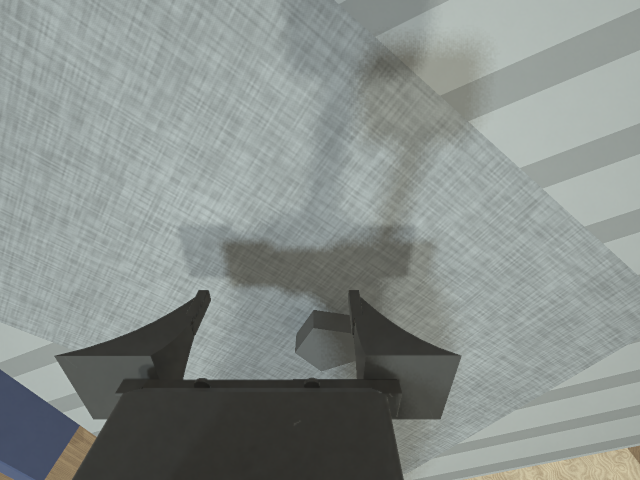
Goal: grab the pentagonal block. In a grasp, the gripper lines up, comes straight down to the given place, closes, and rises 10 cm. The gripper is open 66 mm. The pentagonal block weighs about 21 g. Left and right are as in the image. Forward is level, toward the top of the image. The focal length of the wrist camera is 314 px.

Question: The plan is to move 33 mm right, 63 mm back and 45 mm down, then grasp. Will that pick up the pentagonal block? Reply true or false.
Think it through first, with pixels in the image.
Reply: Open fingertips: (292, 323) and (385, 323)
Their height above the table: 10 mm
Way in: clear.
The fingers overlap it by 8 mm from their tips.
They meet a corner or a slope.
That's too steep for friction to hold.
Answer: false
